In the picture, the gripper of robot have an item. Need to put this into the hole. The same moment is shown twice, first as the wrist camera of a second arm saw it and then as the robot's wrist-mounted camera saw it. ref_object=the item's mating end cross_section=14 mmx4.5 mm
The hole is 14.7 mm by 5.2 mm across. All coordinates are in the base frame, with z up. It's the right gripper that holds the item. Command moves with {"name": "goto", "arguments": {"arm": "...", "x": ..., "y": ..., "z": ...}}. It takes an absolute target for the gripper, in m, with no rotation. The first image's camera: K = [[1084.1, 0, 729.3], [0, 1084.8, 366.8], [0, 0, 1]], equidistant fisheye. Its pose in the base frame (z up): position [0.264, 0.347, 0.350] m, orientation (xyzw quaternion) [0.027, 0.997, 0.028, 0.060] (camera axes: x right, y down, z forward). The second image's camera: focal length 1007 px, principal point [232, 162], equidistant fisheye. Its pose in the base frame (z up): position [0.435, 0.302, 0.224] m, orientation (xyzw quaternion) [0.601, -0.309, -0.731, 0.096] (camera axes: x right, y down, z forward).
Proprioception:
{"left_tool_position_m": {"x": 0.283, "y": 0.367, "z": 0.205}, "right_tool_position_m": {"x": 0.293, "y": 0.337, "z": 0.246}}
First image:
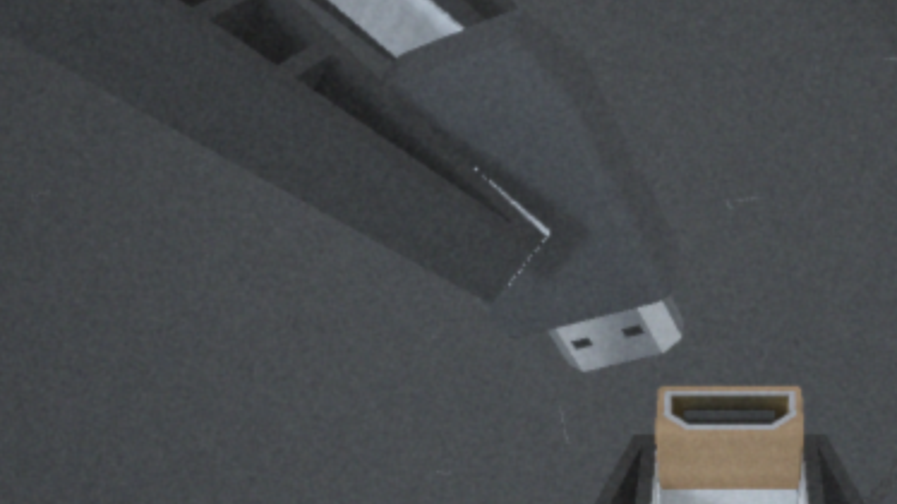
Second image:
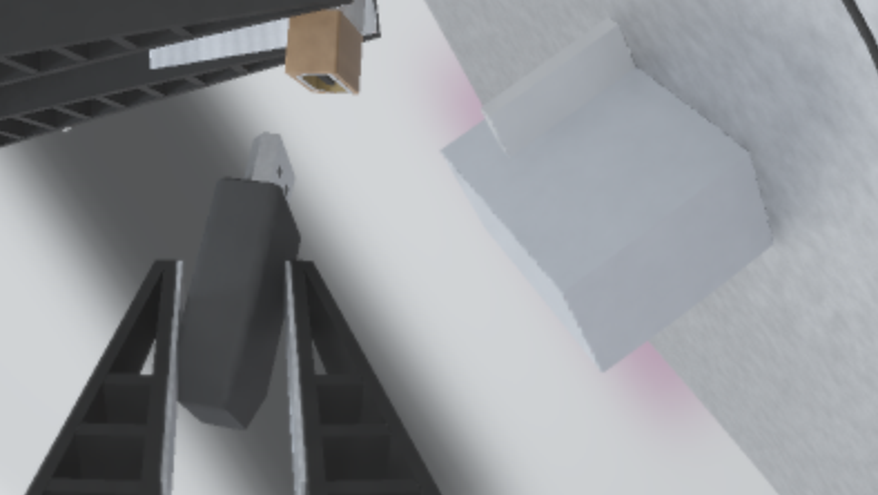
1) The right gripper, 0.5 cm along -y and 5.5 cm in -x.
{"name": "goto", "arguments": {"arm": "right", "x": 0.238, "y": 0.332, "z": 0.246}}
